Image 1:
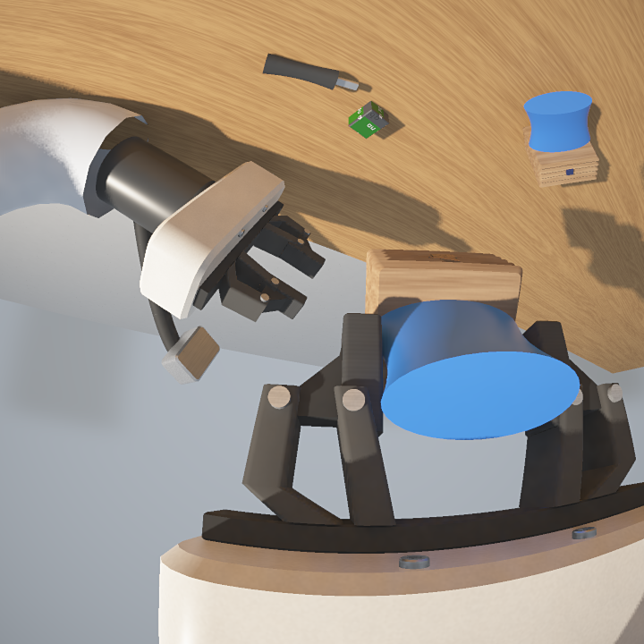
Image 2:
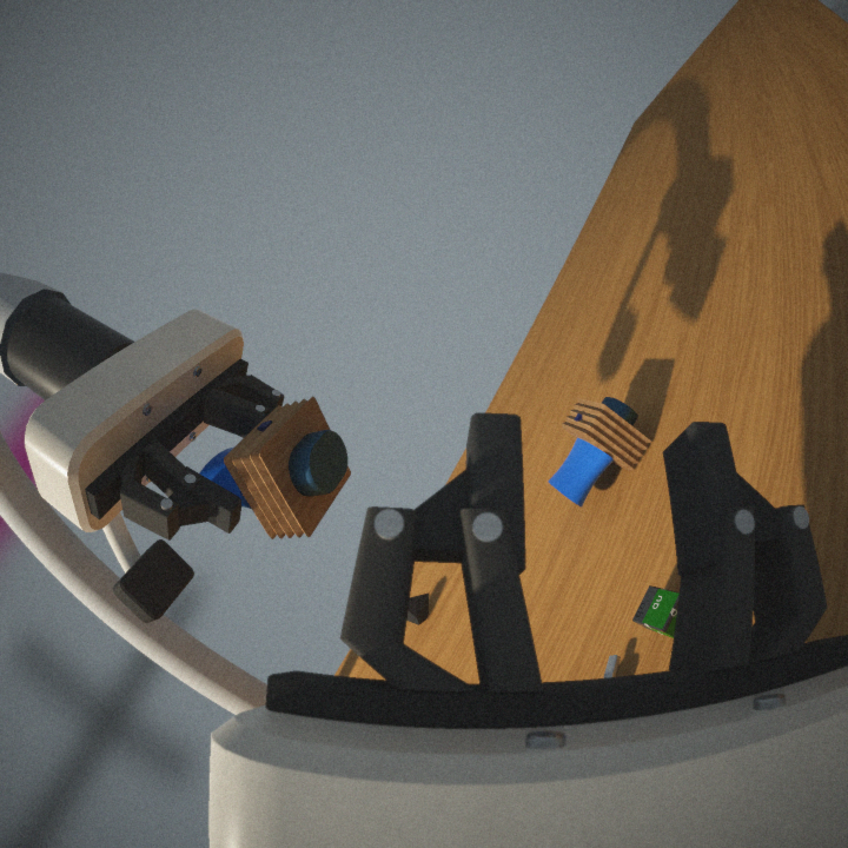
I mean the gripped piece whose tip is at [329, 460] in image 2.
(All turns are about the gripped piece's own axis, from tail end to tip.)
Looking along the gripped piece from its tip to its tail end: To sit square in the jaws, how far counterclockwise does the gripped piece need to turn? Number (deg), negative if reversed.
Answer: 2

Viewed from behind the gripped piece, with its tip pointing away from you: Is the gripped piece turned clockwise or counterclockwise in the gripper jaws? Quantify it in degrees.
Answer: 2° counterclockwise

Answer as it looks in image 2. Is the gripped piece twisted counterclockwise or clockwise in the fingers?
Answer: clockwise

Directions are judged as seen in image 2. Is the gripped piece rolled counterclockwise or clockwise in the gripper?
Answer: clockwise

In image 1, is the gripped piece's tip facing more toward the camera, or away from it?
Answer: away
